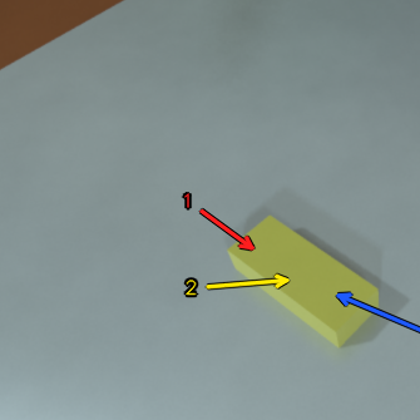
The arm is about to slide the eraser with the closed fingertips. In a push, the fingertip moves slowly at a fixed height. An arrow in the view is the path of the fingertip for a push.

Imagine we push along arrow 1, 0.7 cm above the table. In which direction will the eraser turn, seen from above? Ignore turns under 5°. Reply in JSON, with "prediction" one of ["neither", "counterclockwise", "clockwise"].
{"prediction": "neither"}
